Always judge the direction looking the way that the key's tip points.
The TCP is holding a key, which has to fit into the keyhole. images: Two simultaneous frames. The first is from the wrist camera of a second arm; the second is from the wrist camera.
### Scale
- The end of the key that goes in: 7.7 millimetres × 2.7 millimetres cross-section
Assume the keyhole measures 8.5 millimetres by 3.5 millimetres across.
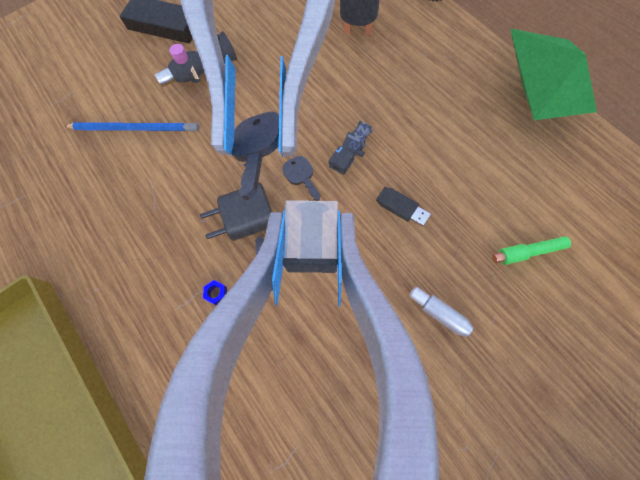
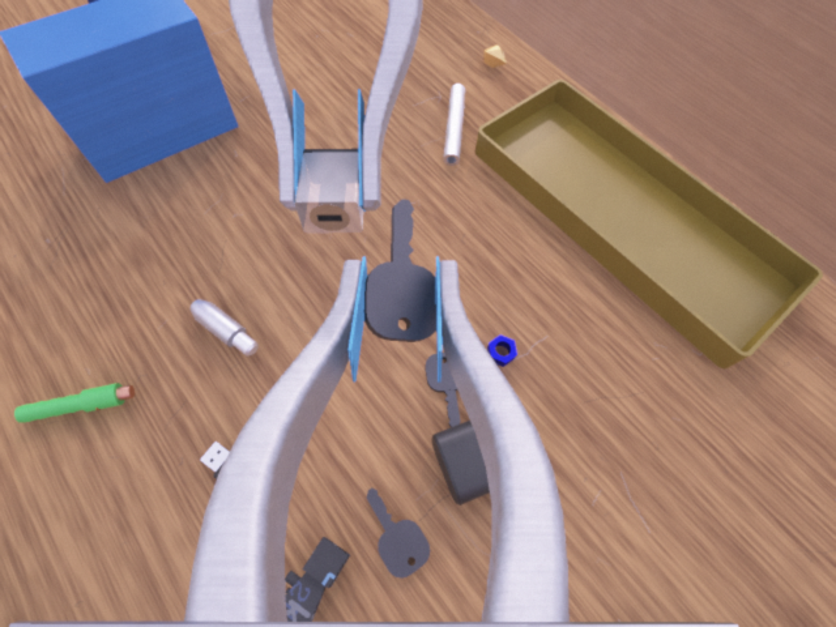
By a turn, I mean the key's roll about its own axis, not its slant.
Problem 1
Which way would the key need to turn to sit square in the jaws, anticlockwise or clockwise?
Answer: Anticlockwise
